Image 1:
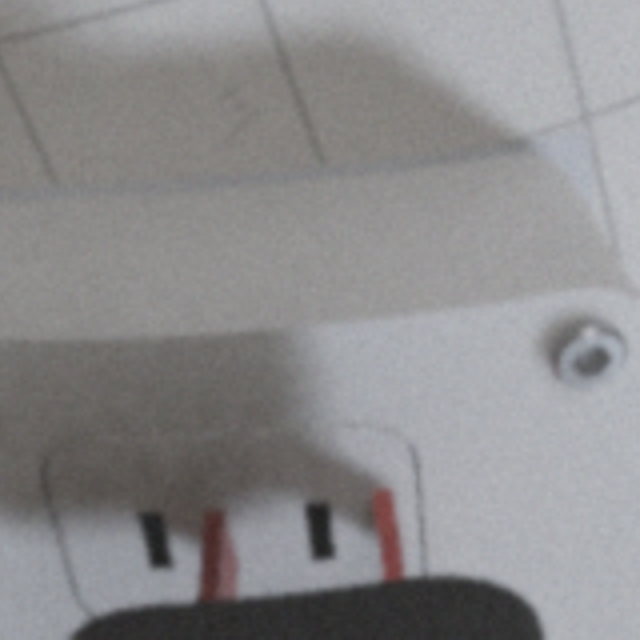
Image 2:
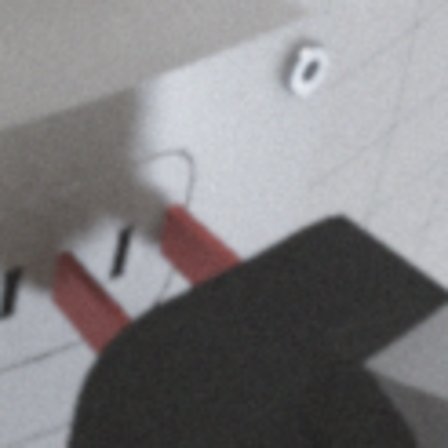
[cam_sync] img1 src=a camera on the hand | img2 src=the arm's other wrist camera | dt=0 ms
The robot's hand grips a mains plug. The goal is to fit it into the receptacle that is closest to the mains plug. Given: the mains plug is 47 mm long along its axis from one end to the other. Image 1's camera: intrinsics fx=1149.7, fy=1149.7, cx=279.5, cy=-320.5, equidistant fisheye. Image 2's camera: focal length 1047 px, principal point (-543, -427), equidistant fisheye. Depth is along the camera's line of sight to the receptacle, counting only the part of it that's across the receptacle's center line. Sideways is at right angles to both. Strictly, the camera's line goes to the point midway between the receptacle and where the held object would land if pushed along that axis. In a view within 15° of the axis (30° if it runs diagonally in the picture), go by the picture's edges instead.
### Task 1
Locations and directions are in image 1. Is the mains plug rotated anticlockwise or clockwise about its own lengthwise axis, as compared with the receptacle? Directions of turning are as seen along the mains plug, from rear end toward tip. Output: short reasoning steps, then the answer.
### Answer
Across its tip, its midline runs from (212, 535) to (397, 513)
Matched to the receptacle, that would run from (211, 532) to (397, 516)
So it's rolled about 3° anticlockwise
Answer: anticlockwise
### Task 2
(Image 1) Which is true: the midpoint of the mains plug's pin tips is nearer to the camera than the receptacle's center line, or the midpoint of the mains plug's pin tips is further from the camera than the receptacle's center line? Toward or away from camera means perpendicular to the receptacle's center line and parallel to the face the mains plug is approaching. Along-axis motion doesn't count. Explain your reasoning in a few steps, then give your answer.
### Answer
Image 1: tip at (304, 526), receptacle at (237, 538)
Image 2: tip at (114, 250), receptacle at (67, 274)
Let g be the gap along the axis, d the offset away from image 1's camera, and s the offset to the right in image 1
s ≈ 5.1 mm
In image 1 it looks -1.2 mm out along the axis: 0.69 g + 0.73 d - 0.03 s = -1.2
In image 2 it looks 4.9 mm across the axis (right is positive): -0.66 d + 0.75 s = 4.9
Solving: g = 0.2 mm, d = -1.6 mm
Answer: nearer
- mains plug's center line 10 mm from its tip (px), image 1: (307, 613)
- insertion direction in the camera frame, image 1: [0.00, -0.01, 1.00]
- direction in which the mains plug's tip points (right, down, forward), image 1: [0.00, 0.00, 1.00]
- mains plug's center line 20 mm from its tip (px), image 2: (225, 365)
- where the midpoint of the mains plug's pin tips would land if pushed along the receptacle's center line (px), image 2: (113, 249)
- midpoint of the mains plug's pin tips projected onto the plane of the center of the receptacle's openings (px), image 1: (304, 524)
